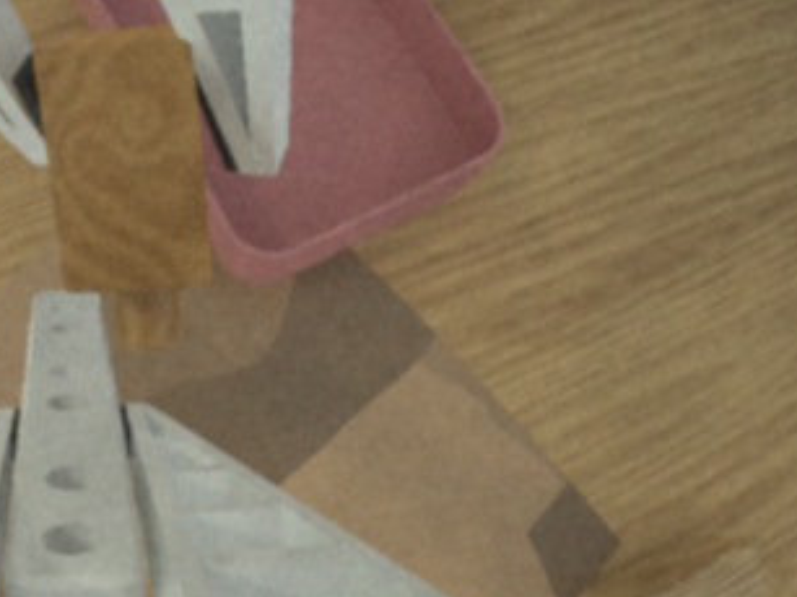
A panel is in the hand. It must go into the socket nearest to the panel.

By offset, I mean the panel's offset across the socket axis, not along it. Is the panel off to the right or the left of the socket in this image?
The right

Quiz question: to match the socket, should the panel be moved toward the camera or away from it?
Toward it

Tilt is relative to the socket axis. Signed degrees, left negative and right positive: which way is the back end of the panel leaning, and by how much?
-4°

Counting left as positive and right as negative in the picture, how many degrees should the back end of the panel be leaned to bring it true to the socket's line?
-4°

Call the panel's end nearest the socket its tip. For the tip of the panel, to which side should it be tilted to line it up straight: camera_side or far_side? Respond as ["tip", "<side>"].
["tip", "camera_side"]

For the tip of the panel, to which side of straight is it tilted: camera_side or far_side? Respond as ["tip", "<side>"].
["tip", "far_side"]

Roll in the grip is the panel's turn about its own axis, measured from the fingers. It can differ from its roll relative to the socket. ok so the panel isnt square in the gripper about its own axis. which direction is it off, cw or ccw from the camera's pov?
ccw

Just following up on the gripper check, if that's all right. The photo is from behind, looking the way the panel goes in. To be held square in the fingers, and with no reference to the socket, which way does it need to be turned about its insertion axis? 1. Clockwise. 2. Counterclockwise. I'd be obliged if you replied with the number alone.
1

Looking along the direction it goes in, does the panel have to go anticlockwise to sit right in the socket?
Yes

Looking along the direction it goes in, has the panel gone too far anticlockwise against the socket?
No
